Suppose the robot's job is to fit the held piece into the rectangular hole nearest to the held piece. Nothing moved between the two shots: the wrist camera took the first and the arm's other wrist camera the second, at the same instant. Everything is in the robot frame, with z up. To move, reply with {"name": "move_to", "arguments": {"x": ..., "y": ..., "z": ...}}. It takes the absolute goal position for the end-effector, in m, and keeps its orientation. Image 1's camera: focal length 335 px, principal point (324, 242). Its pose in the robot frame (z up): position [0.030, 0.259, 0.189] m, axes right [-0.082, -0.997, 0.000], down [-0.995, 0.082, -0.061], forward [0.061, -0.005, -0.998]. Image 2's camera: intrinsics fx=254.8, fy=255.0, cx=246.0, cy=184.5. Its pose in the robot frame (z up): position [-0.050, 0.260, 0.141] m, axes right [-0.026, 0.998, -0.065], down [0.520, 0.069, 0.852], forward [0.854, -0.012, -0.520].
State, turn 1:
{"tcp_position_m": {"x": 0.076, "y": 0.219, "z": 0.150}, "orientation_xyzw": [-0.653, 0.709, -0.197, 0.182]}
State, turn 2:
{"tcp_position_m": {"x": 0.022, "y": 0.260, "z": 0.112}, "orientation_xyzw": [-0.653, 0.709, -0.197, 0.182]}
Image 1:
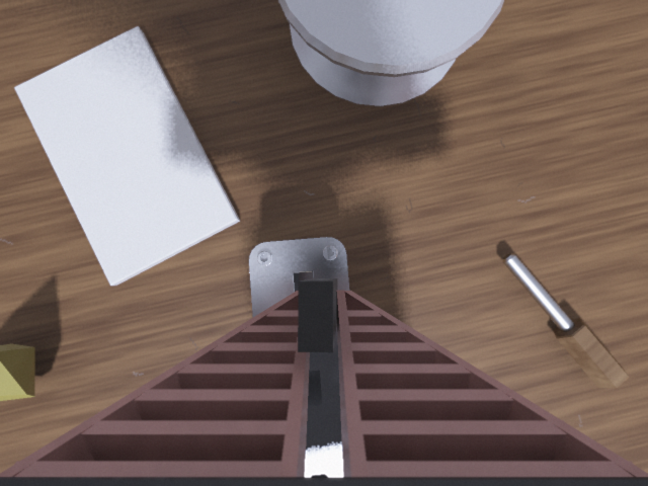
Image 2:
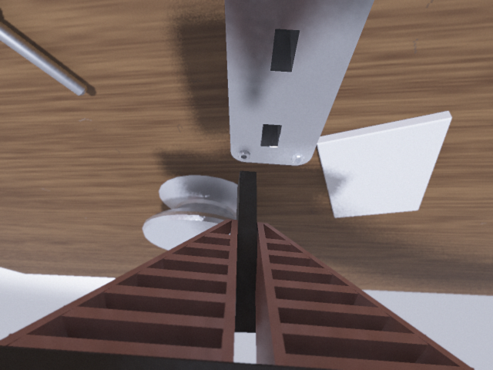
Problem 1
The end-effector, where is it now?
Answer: {"x": 0.022, "y": 0.260, "z": 0.112}
